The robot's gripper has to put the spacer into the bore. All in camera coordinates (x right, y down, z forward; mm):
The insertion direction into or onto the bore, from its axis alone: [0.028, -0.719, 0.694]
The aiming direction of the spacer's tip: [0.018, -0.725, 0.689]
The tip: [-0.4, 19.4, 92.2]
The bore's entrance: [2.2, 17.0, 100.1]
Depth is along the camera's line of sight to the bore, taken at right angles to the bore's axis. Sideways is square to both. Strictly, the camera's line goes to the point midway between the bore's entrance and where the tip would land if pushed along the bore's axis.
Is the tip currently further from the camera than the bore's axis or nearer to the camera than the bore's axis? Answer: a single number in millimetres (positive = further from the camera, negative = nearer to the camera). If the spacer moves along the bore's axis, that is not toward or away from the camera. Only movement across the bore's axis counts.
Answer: -4.0

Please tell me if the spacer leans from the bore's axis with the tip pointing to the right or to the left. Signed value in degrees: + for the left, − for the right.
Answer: 1

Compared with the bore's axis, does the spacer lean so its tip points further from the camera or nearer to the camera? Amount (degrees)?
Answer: 0 degrees

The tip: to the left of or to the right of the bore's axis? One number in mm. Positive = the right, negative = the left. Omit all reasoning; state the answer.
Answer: -2.5
